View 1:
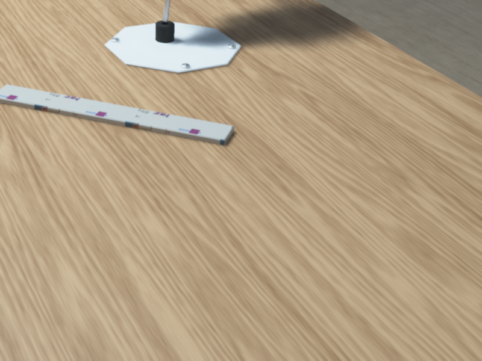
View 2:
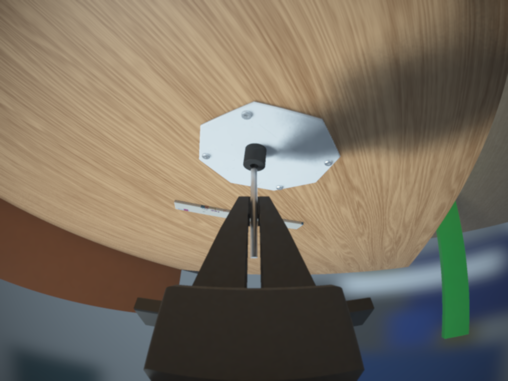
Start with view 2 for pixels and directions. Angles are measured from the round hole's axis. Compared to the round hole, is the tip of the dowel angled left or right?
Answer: Left.
